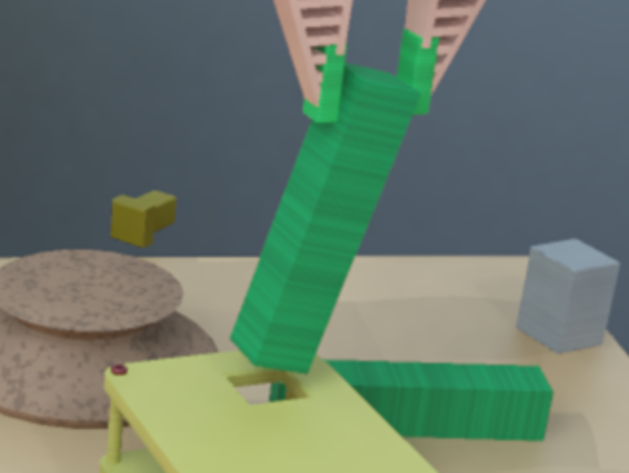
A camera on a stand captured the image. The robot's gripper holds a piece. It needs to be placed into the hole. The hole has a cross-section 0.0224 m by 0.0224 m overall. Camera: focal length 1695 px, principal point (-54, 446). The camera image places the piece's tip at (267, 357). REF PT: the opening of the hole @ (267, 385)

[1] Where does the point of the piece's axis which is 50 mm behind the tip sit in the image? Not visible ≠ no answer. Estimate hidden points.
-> (319, 224)
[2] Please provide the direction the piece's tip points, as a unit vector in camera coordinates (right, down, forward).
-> [-0.27, 0.87, 0.42]
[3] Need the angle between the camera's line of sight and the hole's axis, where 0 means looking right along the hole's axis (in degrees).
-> 63 degrees
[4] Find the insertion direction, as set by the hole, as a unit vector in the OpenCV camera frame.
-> [0.00, 0.87, 0.50]
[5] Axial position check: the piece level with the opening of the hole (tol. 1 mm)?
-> no
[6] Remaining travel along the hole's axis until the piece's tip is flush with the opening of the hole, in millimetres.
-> 10 mm
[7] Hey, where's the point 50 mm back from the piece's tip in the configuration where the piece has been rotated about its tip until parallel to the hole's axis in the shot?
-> (282, 222)
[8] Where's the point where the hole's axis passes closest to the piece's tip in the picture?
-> (270, 360)
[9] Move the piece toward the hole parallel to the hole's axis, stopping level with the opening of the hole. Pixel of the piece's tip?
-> (265, 381)
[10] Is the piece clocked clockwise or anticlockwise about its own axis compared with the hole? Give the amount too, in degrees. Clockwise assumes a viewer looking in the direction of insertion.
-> 0 degrees
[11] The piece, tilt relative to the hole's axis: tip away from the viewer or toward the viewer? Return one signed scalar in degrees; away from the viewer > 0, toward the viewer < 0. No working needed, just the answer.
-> -7
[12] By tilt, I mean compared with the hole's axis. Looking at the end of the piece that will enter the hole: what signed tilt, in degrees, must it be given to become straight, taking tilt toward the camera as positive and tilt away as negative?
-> -7°
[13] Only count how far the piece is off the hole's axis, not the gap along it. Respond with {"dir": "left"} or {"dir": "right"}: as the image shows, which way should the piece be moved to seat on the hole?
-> {"dir": "right"}
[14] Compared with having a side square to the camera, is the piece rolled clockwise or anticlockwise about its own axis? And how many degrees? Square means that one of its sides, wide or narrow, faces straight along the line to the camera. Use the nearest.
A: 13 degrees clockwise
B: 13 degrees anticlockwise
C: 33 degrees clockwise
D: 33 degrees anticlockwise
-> D
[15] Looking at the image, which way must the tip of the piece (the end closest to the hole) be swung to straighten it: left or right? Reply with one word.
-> right
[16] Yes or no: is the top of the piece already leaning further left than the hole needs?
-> no
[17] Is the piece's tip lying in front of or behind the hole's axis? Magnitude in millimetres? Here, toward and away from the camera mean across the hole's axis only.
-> behind, 2 mm
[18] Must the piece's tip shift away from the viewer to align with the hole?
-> no
